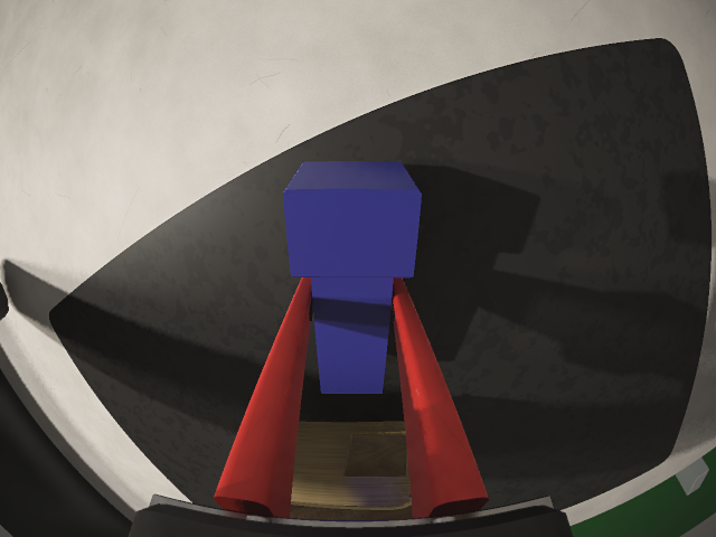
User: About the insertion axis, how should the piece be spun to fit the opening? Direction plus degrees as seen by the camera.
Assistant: CW 6°
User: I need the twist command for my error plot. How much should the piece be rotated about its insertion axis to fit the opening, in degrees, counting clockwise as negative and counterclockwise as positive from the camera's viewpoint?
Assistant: -6°
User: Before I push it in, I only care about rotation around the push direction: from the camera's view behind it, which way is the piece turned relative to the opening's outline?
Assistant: Counterclockwise
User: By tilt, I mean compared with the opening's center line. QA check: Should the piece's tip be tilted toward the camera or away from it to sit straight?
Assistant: The tip should be tilted 12° toward the camera.
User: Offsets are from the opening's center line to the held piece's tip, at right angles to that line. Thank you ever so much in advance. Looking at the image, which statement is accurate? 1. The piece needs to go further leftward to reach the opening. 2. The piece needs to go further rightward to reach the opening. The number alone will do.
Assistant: 2
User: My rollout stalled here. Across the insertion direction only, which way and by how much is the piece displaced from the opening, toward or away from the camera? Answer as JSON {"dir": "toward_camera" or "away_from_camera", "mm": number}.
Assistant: {"dir": "away_from_camera", "mm": 30}
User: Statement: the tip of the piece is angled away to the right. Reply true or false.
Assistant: false
